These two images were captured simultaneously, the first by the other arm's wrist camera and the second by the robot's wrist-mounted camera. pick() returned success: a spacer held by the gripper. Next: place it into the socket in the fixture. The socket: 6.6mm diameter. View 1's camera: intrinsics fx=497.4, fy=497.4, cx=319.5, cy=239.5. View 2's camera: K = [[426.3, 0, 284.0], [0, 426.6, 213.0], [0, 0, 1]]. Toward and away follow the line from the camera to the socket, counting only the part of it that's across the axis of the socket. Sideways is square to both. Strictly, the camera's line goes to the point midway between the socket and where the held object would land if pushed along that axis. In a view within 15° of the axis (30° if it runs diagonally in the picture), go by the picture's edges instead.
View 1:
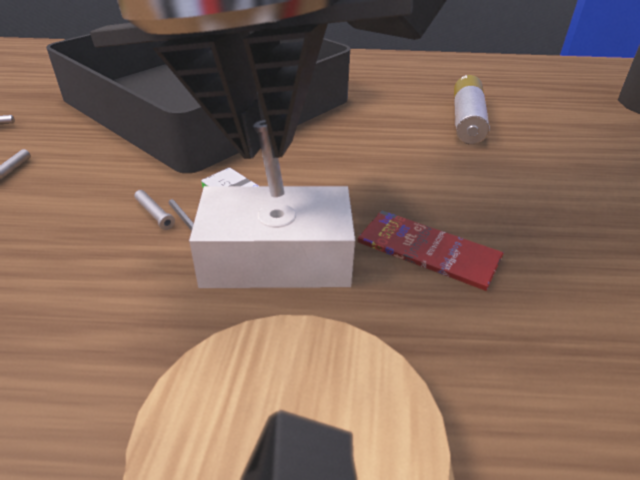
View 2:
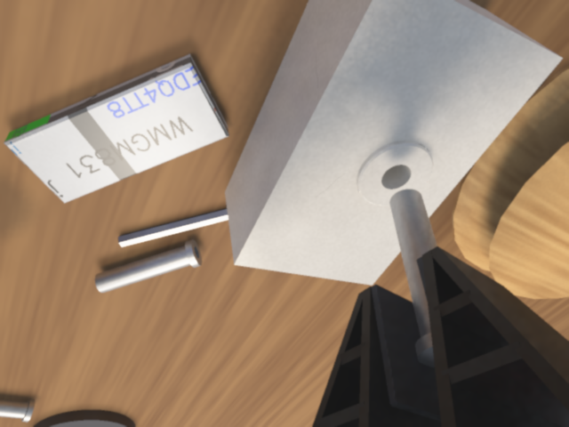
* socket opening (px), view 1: (276, 213)
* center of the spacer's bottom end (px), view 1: (277, 194)
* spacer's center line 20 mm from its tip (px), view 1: (269, 150)
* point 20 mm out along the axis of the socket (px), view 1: (275, 175)
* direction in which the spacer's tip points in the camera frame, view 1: [0.13, 0.84, 0.52]
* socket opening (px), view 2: (396, 177)
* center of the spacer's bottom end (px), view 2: (405, 200)
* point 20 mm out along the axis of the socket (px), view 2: (437, 244)
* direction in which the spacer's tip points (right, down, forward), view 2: [0.00, -0.73, 0.68]
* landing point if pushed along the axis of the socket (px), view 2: (389, 172)
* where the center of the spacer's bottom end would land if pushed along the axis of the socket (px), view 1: (278, 210)
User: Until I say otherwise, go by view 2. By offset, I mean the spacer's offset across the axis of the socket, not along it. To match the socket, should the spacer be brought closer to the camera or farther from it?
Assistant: Farther
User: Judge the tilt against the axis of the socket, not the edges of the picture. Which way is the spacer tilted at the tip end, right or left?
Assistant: Right
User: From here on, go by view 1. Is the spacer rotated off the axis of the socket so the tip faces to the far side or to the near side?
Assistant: near side
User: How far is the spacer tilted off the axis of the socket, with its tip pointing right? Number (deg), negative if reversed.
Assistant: 8
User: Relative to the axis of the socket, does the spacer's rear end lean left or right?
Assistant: left
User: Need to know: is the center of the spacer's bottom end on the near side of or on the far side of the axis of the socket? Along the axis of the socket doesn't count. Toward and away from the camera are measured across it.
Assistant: far side
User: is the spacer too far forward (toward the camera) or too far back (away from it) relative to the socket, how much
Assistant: too far back, 2.2 mm
